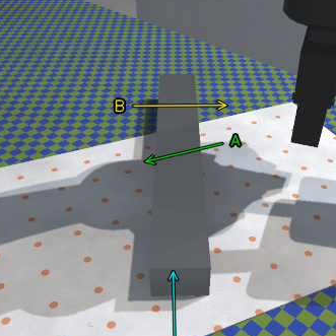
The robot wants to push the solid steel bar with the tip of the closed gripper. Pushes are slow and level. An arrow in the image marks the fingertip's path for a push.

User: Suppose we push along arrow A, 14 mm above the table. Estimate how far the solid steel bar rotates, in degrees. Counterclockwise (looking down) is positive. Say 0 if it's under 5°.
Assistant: 10
